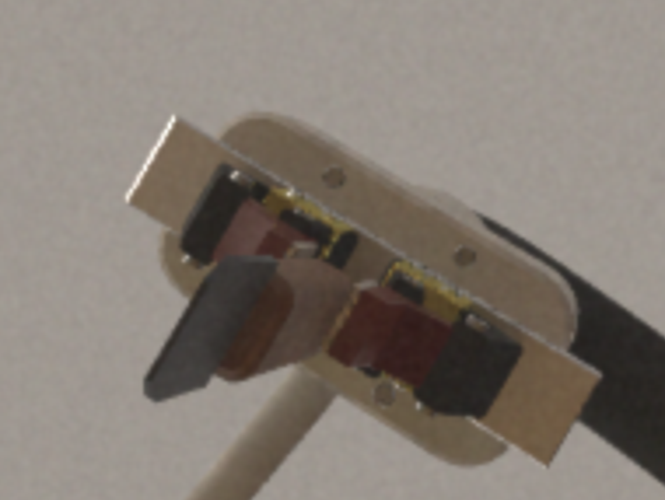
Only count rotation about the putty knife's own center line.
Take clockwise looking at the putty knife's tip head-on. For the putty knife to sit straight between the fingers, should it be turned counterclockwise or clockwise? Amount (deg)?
0°
